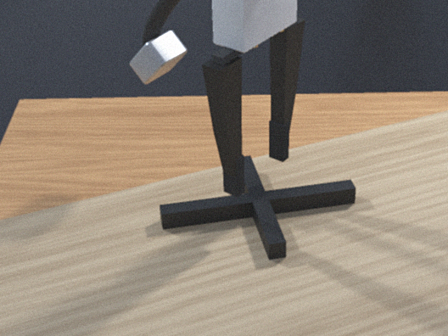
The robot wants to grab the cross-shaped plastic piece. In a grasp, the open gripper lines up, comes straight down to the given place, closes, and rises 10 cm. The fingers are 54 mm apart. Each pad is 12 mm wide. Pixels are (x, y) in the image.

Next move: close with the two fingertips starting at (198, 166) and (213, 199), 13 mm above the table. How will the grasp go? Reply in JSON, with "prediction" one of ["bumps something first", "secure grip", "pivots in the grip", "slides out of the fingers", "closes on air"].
{"prediction": "bumps something first"}
